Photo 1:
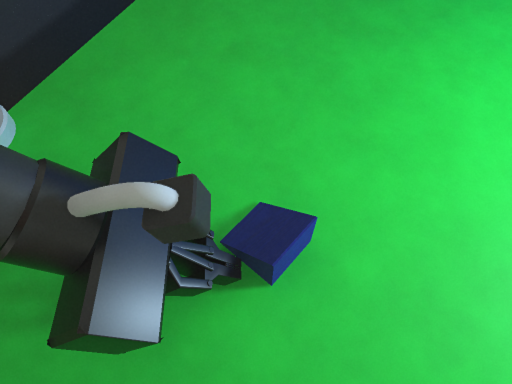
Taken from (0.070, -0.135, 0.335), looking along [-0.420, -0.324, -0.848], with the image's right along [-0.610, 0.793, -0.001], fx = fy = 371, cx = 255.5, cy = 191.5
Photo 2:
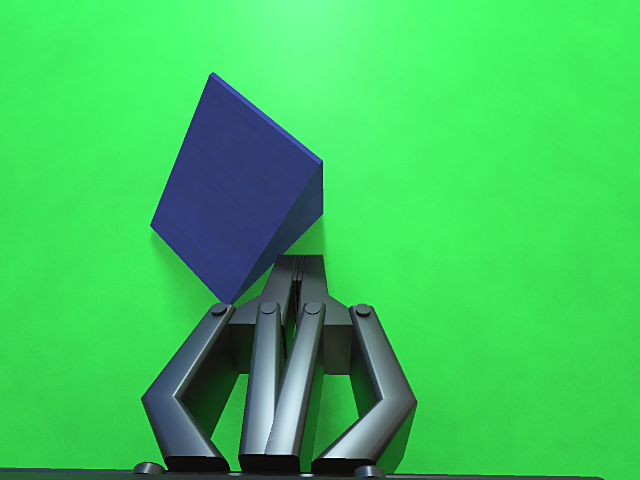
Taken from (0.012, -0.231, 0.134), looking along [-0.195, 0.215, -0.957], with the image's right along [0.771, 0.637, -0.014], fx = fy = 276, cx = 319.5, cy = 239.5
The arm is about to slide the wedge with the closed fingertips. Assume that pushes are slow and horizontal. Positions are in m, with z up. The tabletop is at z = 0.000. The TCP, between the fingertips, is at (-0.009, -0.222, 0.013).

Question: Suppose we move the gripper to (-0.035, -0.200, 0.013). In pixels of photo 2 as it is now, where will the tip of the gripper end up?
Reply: (289, 206)

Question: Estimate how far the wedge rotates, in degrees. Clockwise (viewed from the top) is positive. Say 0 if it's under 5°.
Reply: -21

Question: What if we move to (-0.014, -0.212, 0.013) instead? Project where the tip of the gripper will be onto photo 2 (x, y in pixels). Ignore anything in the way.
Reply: (305, 251)

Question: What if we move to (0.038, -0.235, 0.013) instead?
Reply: (368, 374)

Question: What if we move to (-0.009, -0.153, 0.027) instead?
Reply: (399, 152)
